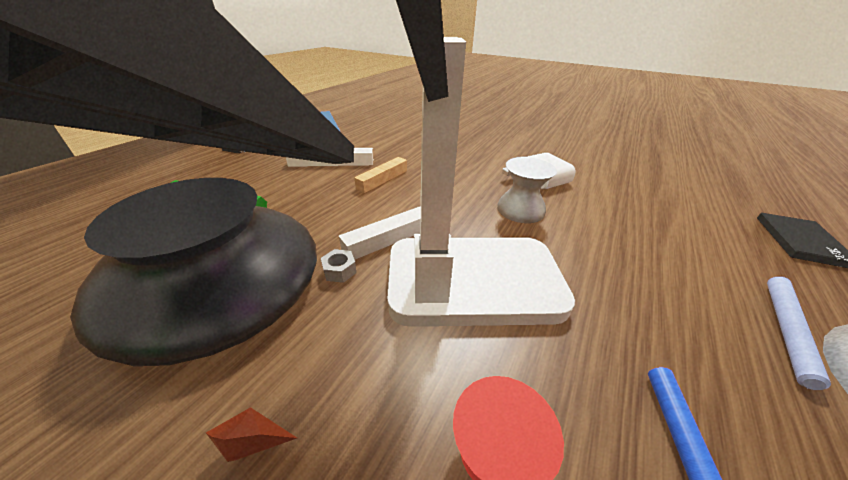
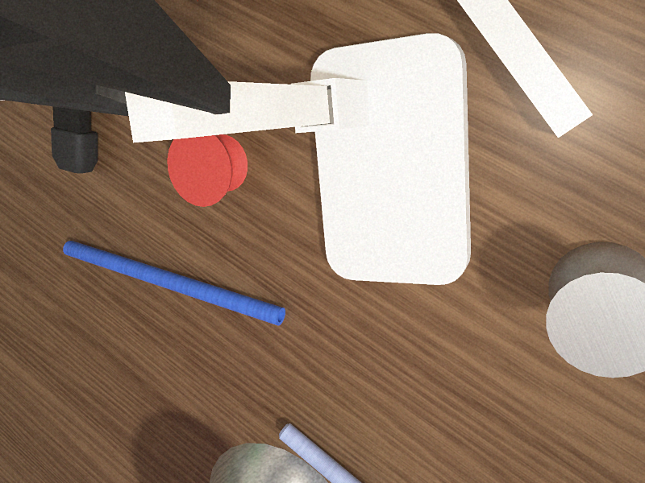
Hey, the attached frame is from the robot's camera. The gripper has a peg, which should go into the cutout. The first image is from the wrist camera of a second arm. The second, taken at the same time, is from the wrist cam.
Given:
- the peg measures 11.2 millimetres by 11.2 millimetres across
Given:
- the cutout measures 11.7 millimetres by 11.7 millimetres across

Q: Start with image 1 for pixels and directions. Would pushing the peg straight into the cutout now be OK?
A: Yes. It's lined up and straight, so push it straight in.

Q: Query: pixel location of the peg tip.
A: x=433, y=241

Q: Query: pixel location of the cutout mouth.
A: x=433, y=245

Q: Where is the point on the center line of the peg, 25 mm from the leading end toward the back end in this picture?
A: x=436, y=188

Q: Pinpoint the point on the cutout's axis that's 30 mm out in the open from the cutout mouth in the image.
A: x=436, y=180

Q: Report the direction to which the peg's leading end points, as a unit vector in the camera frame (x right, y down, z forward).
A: [-0.02, 0.79, 0.61]

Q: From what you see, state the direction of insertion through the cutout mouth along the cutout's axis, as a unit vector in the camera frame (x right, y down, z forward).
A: [-0.02, 0.79, 0.61]

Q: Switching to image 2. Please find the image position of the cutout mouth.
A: x=314, y=106

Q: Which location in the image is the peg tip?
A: x=312, y=106

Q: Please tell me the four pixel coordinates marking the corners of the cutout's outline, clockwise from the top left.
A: x=296, y=89, x=329, y=85, x=333, y=123, x=300, y=126

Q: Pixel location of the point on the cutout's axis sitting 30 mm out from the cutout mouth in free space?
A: x=265, y=107

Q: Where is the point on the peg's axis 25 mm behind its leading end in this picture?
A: x=272, y=107

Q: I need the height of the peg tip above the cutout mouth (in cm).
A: 0.2 cm

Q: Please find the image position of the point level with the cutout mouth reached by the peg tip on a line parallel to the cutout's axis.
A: x=314, y=106

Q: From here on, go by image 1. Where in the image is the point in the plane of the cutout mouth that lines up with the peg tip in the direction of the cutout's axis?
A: x=433, y=245

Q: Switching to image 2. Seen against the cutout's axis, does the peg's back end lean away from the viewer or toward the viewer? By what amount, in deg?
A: 0°
